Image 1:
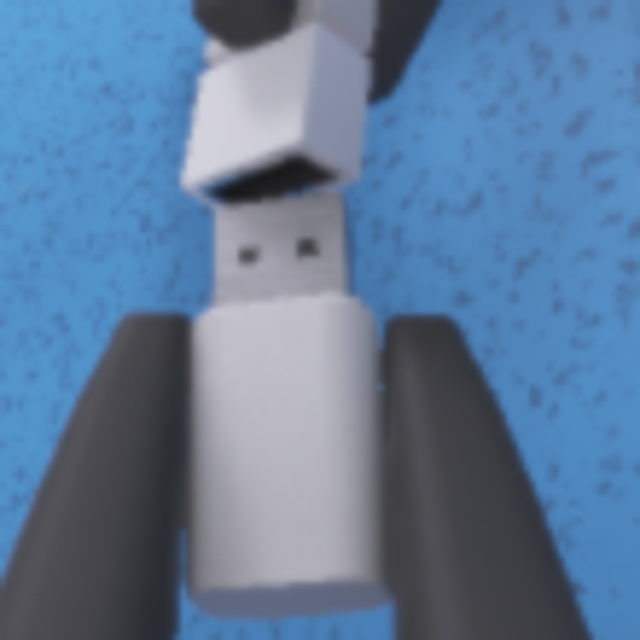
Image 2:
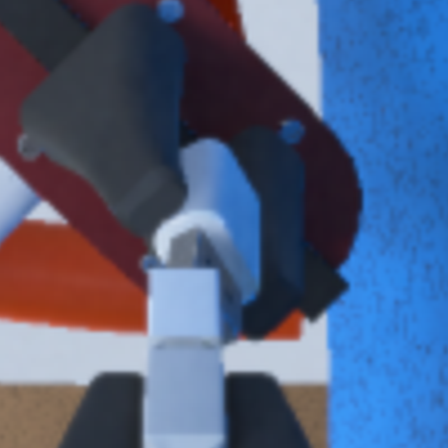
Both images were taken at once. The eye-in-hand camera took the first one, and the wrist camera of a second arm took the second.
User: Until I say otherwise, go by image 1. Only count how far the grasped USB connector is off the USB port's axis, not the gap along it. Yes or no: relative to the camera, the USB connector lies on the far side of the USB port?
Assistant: Yes
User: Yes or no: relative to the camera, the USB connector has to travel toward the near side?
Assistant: Yes
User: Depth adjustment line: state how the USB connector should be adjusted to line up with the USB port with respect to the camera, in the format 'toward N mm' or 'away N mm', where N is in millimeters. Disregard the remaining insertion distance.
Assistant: toward 1 mm
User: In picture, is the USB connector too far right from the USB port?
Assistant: Yes
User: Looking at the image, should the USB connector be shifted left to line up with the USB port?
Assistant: Yes
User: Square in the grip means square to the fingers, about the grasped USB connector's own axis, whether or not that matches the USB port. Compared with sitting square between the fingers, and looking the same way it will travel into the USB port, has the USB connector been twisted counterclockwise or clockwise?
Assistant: counterclockwise
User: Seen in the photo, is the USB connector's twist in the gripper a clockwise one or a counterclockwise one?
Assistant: It's a counterclockwise twist.
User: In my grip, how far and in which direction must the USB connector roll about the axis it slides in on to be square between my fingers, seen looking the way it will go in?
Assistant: 14° clockwise
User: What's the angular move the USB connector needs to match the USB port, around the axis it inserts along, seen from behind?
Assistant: 29 degrees counterclockwise
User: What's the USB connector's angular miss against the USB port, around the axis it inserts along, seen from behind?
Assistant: 29 degrees clockwise
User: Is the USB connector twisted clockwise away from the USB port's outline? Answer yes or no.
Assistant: Yes
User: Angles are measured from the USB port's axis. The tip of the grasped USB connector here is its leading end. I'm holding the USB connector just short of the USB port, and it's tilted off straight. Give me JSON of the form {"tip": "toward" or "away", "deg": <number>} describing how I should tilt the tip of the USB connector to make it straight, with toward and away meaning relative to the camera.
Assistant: {"tip": "toward", "deg": 2}
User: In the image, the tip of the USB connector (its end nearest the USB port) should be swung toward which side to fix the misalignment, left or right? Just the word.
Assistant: right
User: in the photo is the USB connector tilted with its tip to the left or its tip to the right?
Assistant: left
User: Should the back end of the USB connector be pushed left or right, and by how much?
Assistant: Left, 7°
